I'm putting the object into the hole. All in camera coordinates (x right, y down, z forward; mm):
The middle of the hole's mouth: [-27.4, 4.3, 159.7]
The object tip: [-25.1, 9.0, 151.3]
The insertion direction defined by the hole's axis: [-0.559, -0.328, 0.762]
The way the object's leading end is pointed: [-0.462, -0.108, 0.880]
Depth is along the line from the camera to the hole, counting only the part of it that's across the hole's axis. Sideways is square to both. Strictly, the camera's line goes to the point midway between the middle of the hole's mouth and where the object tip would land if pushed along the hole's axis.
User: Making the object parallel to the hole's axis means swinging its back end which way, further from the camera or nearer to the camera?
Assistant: further

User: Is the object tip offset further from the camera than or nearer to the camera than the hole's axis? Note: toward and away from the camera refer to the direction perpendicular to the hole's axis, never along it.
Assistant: nearer

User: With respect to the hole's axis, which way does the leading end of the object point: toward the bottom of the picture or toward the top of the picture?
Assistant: down

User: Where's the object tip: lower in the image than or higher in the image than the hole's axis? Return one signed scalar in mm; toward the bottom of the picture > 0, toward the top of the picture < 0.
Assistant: 3.3
